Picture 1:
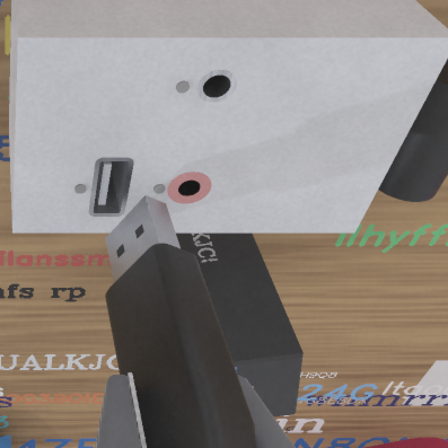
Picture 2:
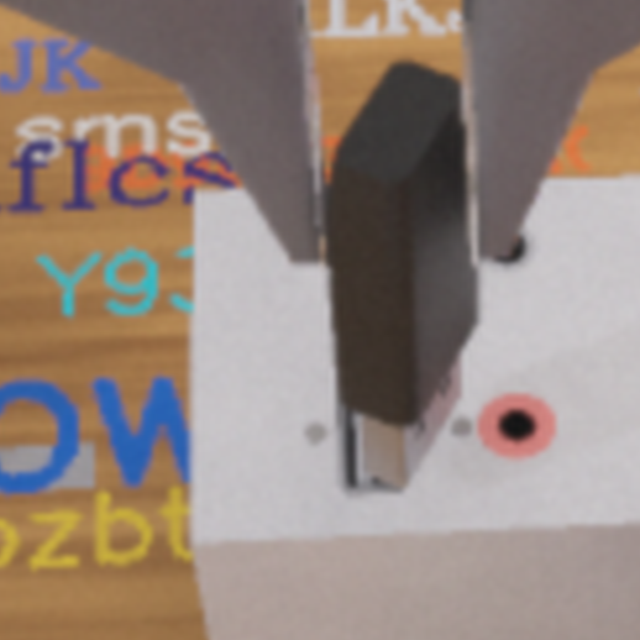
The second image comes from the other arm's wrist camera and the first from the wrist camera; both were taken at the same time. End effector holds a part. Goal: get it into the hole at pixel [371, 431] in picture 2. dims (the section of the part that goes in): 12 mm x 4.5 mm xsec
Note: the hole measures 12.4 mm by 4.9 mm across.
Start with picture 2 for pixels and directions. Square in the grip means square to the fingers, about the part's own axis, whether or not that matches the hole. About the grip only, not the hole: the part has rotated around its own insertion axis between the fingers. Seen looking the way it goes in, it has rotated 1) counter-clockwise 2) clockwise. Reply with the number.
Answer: 2

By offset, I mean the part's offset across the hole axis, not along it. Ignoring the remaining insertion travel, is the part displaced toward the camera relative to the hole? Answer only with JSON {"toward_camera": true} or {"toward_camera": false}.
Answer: {"toward_camera": true}

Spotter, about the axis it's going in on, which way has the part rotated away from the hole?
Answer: Clockwise

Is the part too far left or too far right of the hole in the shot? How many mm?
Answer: Right, 3.8 mm

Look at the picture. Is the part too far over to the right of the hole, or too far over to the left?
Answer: right

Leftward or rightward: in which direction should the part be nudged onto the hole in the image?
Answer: Leftward
